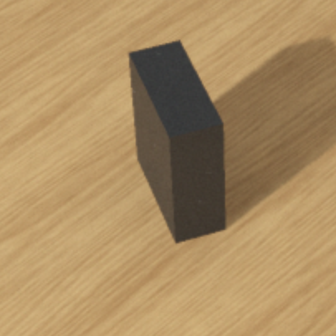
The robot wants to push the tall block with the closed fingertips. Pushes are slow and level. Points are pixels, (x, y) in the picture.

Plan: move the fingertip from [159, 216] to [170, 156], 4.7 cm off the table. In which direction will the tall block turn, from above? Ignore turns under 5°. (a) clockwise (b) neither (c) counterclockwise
b
